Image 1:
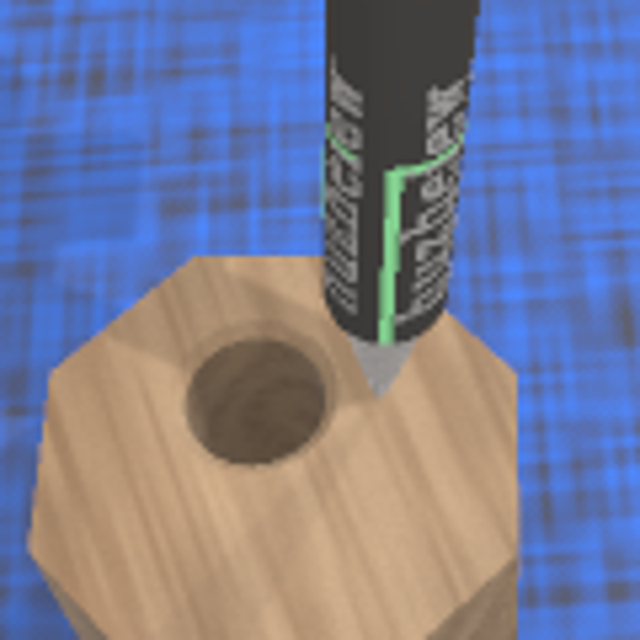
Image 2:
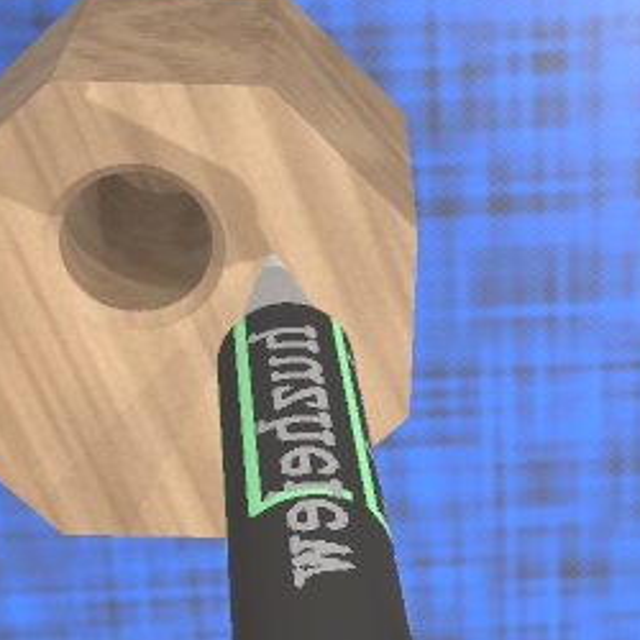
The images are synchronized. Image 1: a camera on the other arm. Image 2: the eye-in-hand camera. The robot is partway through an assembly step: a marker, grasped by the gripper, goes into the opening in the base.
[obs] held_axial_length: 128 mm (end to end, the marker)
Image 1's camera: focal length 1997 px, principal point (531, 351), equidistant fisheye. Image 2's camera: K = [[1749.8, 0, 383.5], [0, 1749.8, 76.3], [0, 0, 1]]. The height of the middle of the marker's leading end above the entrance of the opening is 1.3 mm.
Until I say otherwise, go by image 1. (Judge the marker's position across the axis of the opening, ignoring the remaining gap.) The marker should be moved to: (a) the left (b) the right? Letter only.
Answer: a
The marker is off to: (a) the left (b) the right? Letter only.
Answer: b
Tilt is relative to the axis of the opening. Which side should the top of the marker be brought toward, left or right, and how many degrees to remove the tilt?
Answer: Left, 5°
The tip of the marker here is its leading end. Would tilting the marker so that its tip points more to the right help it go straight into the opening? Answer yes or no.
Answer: yes
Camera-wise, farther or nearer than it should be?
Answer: Nearer
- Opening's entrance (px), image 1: (253, 394)
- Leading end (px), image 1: (379, 393)
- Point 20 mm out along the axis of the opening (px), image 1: (234, 322)
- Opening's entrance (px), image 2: (134, 248)
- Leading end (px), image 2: (271, 259)
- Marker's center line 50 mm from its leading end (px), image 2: (299, 474)
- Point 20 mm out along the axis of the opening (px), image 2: (115, 321)
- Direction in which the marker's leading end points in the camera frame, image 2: [-0.12, -0.33, 0.94]
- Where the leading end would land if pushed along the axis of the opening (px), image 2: (271, 254)
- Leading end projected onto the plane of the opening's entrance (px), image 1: (380, 398)
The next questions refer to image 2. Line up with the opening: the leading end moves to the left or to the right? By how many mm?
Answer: Left, 17 mm
